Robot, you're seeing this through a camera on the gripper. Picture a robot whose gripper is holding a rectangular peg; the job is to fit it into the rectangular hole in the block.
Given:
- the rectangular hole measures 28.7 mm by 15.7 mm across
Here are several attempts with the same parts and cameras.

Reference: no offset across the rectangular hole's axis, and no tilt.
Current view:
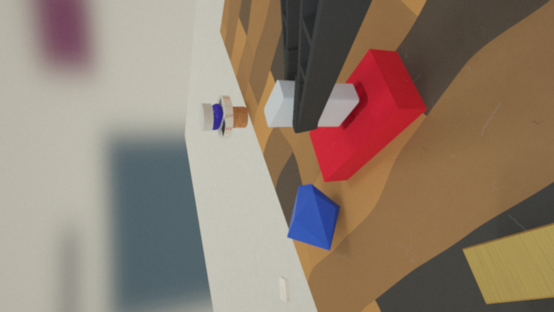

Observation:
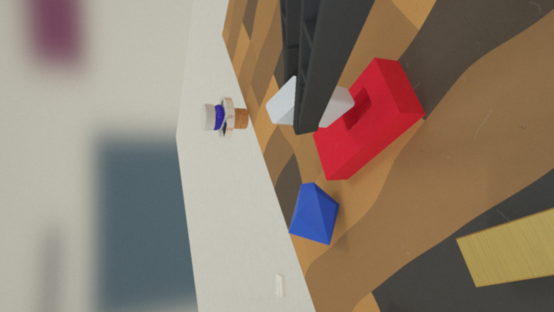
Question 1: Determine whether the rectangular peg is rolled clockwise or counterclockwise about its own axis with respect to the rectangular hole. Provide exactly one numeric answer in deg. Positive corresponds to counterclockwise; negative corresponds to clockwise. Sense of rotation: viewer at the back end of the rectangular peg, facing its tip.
0.0

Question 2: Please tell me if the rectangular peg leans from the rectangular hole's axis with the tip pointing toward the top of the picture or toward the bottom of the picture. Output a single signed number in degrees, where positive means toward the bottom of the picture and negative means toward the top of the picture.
2.9

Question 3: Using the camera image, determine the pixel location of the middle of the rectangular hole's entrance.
(354, 109)

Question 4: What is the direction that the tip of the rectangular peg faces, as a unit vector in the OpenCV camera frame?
[0.71, -0.01, 0.70]

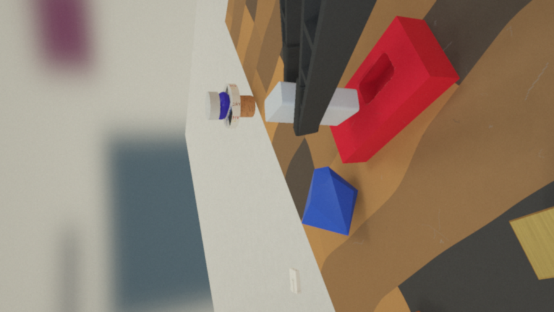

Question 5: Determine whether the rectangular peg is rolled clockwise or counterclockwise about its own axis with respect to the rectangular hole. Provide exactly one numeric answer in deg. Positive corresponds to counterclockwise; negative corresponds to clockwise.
-14.3

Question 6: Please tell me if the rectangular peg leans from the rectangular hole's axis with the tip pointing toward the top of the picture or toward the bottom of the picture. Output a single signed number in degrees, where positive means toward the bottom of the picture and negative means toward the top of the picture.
3.1

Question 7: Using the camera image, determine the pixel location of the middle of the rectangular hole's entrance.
(373, 79)

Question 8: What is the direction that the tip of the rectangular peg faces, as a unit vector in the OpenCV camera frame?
[0.94, 0.02, 0.35]
